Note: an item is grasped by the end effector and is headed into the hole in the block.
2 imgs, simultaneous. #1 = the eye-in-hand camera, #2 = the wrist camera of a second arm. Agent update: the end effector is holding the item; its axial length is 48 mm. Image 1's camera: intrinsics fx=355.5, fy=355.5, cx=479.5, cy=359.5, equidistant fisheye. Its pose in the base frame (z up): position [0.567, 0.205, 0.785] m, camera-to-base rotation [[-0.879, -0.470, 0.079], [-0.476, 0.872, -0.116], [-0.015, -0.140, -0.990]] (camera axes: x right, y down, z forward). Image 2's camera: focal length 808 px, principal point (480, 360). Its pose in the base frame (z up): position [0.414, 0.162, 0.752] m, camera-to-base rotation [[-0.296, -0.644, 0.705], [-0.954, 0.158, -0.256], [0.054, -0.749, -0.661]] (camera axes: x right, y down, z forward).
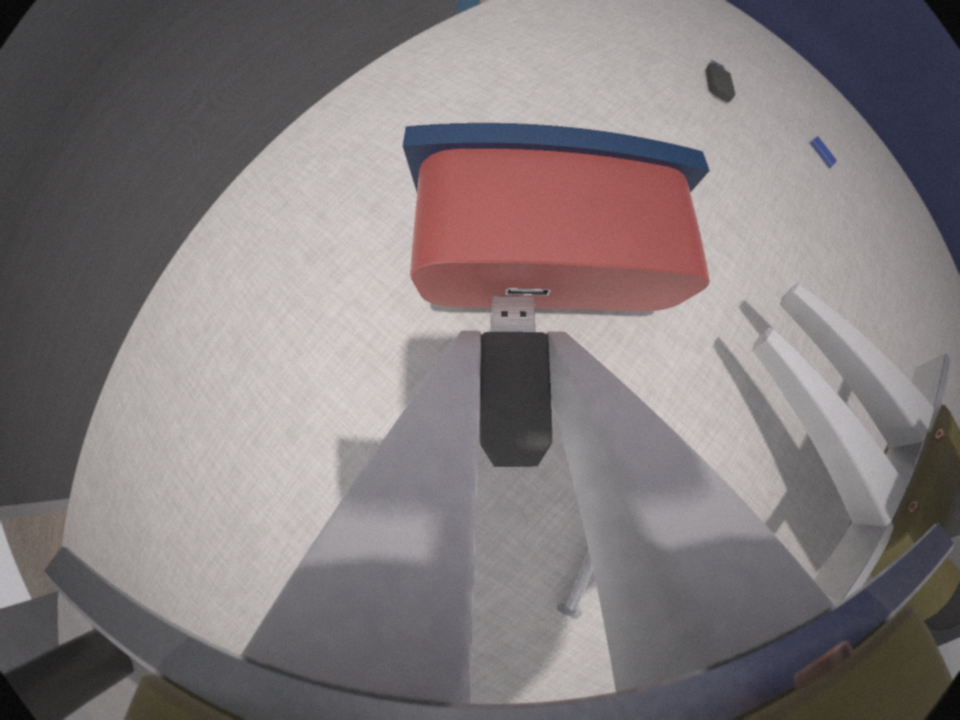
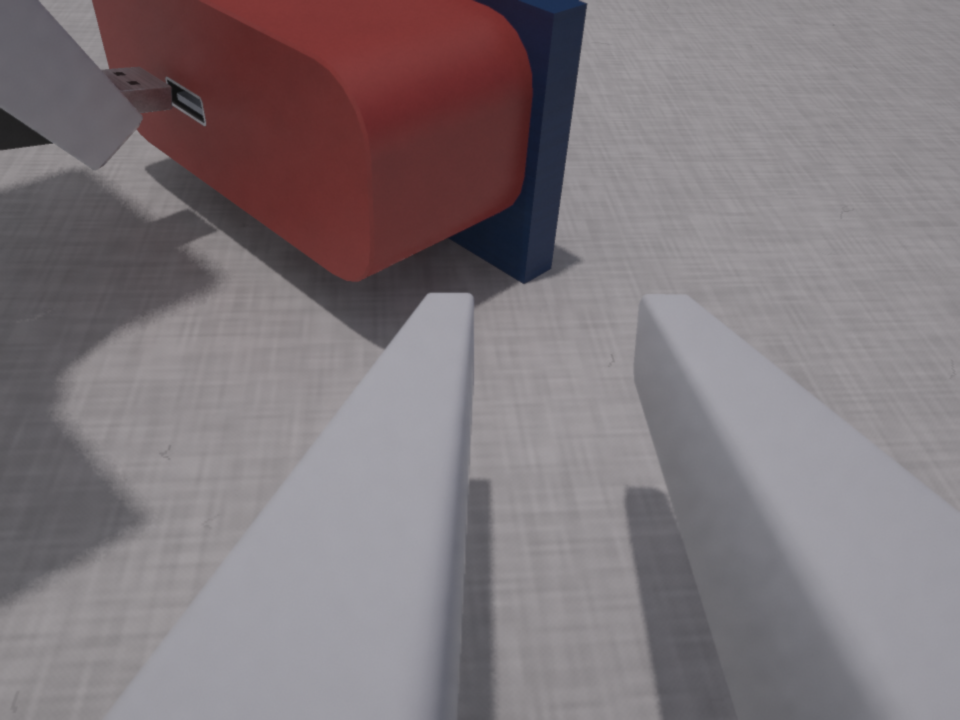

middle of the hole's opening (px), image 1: (527, 292)
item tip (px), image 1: (512, 299)
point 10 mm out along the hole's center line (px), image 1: (528, 324)
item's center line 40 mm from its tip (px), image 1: (515, 438)
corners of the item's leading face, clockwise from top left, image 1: (492, 295), (533, 296), (532, 303), (492, 302)
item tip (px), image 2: (156, 87)
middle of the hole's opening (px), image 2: (185, 101)
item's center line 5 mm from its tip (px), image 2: (131, 90)
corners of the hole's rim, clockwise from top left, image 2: (166, 78), (200, 99), (205, 123), (171, 102)
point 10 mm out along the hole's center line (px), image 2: (136, 115)
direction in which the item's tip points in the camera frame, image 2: [0.68, -0.31, 0.66]
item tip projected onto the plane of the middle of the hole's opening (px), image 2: (171, 83)
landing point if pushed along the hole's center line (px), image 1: (512, 289)

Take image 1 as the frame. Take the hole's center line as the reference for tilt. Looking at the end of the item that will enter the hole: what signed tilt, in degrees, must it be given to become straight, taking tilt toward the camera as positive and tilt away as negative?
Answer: 9.4°

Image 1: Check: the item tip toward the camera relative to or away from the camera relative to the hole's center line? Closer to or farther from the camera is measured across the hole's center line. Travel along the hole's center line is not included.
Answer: toward

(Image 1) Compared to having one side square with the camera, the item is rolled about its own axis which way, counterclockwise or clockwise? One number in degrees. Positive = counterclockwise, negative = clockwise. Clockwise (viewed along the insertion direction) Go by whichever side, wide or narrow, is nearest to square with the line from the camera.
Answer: -4.8

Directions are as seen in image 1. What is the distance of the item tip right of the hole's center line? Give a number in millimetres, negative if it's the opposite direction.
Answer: -4.5

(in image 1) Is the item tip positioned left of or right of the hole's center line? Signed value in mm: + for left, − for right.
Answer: 4.5
